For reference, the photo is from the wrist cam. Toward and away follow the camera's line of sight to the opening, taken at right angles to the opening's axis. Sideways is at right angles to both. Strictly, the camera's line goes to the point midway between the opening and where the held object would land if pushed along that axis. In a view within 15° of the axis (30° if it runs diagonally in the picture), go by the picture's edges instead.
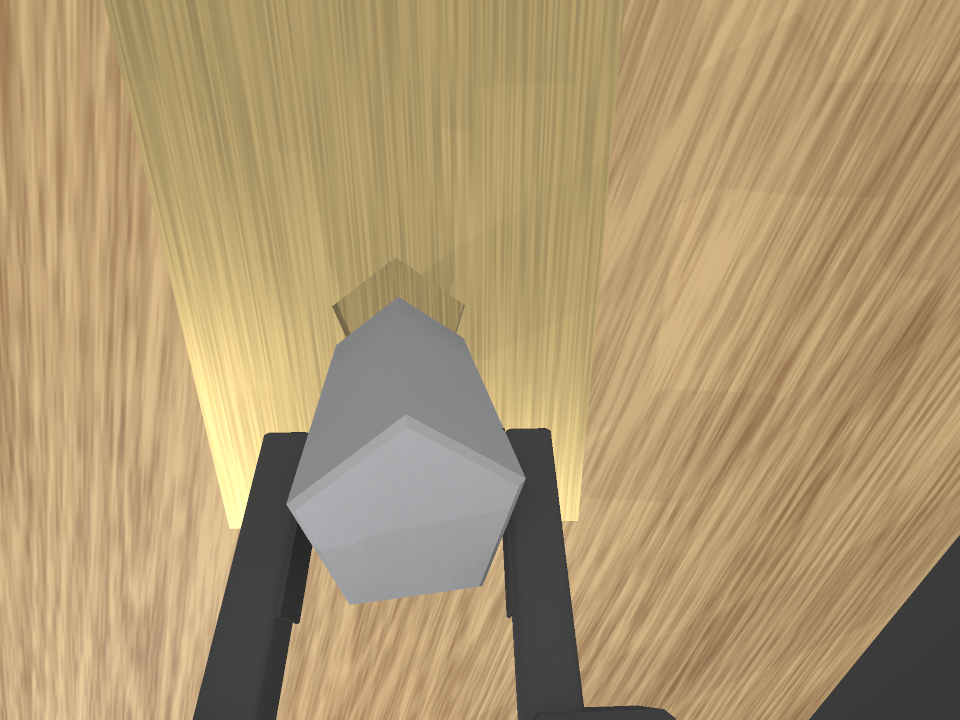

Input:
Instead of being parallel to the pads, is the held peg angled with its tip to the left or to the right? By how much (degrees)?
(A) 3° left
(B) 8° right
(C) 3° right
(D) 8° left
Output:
D
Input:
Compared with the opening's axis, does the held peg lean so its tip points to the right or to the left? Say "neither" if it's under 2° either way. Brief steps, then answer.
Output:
Tip at (402, 359)
50 mm back along its center line: (408, 455)
If it were straight, that would be at (369, 456)
The difference has a component of 36.3 px to the right
At about 5.4 px/mm, that's 36.3 / 5.4 = 6.7 mm
Its back end leans asin(6.7 / 50) = 8° that way, so its tip points to the left
So: Left
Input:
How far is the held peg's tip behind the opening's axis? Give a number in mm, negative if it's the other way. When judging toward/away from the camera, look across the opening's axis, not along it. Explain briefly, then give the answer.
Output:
Tip at (402, 359), opening at (400, 326)
Gap along the axis ≈ 15.0 mm
Pushed straight in, it lands at (408, 341)
Its miss has a component of 11.6 px away from the viewer
Scale that way ≈ 3.03 px/mm
Offset = 11.6 / 3.03 = 3.8 mm
So: 3.8
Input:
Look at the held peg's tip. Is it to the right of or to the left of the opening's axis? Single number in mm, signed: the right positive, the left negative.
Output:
4.0
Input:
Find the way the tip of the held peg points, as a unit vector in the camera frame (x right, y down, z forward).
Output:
[-0.17, -0.36, 0.92]
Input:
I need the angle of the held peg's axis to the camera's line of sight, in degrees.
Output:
21°
